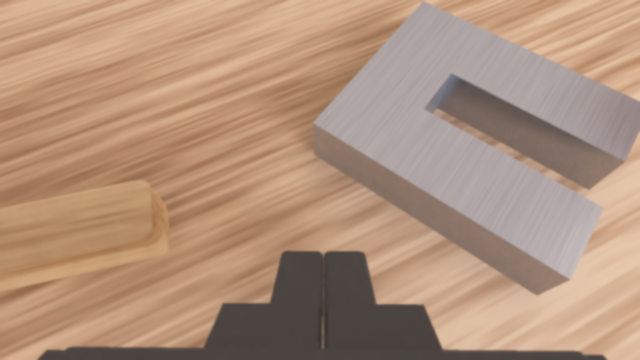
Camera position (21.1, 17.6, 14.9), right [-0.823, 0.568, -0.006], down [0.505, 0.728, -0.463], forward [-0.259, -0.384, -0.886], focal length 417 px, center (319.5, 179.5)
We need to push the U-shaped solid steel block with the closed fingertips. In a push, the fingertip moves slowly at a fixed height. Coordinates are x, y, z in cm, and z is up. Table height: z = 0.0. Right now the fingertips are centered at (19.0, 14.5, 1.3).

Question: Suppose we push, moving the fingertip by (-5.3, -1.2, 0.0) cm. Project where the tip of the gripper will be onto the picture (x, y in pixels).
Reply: (422, 164)

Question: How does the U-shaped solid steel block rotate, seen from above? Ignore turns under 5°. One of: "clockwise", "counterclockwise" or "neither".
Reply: neither

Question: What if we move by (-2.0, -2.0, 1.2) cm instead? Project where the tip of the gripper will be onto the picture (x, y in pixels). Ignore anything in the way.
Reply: (339, 177)

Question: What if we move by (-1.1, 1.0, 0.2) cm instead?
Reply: (368, 273)

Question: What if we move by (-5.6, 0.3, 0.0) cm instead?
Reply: (453, 189)

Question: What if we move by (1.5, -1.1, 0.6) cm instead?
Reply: (264, 262)

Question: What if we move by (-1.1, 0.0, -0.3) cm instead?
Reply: (350, 253)

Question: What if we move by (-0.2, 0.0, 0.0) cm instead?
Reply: (327, 267)
